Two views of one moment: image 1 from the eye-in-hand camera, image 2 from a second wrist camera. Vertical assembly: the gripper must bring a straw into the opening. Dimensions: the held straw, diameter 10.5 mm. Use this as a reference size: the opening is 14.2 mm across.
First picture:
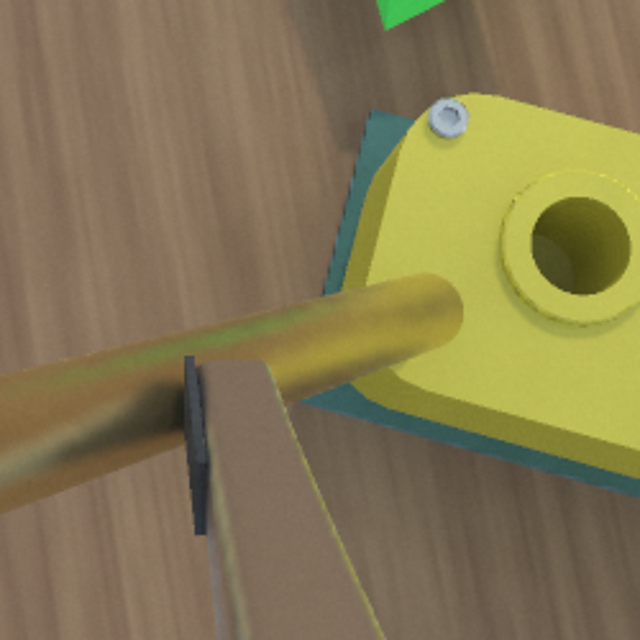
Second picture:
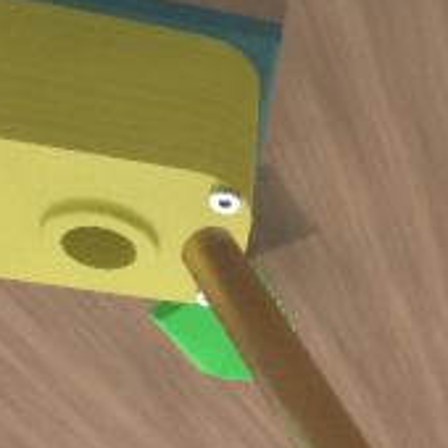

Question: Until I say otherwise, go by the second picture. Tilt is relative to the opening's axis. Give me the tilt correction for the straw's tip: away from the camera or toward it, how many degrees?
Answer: Toward the camera, 21°

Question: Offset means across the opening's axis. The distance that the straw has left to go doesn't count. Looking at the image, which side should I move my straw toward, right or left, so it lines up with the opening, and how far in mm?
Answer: Left, 20 mm

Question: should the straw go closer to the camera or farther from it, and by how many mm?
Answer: farther from the camera, 17 mm

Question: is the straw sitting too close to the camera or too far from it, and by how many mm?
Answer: too close to the camera, 17 mm

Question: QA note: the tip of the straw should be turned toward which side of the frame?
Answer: Right

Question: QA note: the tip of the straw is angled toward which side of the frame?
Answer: Left
